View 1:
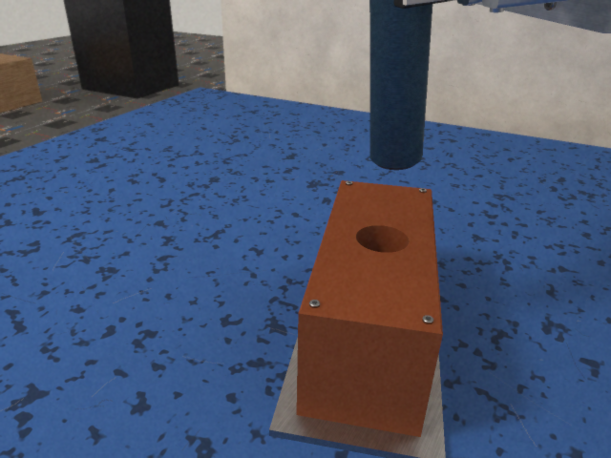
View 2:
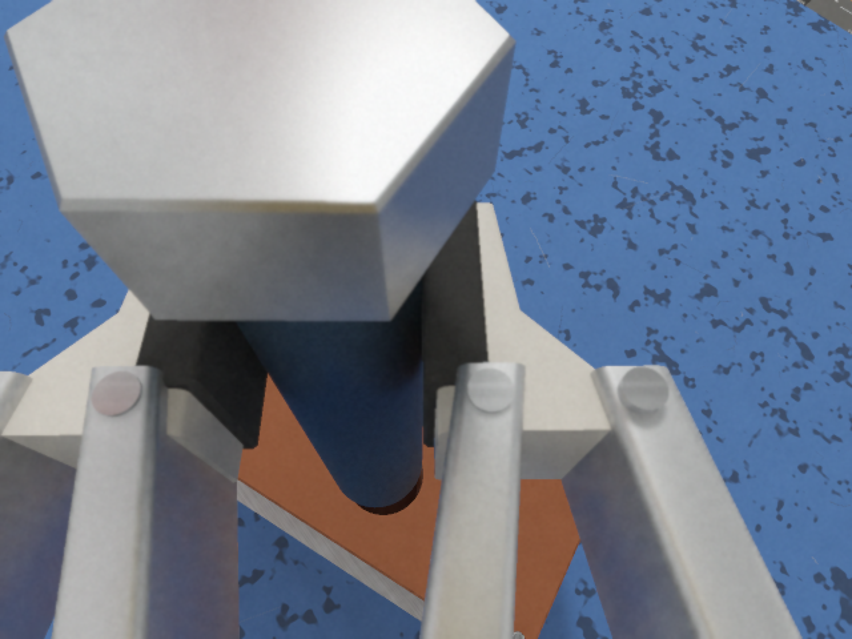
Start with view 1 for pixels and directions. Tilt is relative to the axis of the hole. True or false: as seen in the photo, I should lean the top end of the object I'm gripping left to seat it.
False
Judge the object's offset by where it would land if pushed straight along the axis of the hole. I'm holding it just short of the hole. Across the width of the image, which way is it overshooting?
To the right.
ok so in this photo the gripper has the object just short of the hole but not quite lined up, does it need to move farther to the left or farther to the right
farther to the left
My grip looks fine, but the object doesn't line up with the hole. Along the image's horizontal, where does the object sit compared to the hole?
To the right of it.
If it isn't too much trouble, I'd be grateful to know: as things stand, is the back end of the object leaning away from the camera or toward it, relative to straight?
Toward
